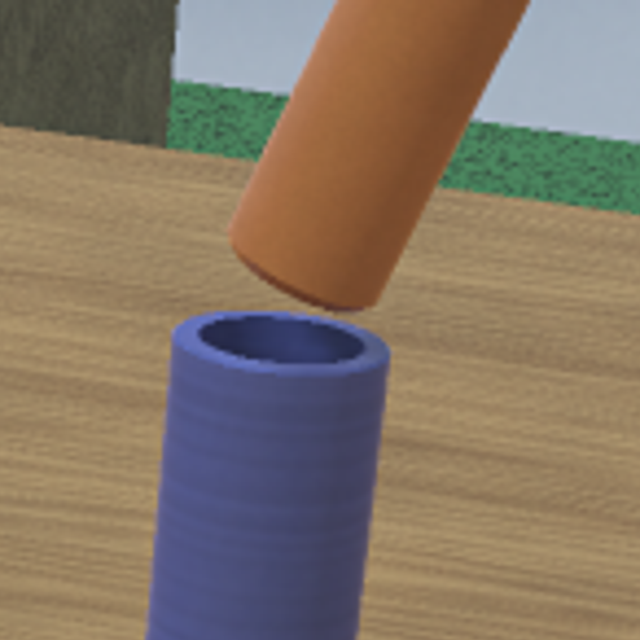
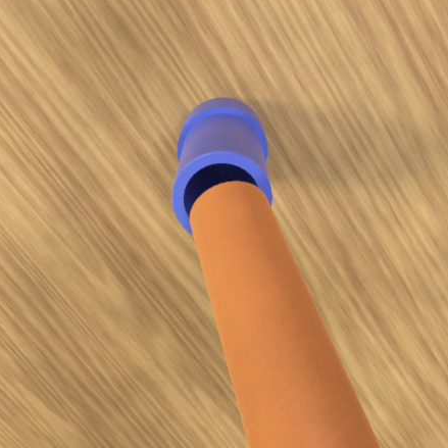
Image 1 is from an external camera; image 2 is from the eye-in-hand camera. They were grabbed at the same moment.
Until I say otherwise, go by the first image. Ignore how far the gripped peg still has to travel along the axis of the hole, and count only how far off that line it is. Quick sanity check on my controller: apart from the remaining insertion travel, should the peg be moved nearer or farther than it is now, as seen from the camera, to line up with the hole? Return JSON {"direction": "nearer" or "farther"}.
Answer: {"direction": "nearer"}
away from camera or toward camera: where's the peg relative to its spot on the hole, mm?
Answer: away from camera, 1.3 mm
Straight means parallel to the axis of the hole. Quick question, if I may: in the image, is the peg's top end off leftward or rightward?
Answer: It is off 20° rightward.
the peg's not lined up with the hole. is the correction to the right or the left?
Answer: to the left
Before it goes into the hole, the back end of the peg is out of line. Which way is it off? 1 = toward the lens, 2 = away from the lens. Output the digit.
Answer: 1
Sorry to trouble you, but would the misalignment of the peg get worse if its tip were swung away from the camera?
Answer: Yes
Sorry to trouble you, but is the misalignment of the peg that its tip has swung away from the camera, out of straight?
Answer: Yes
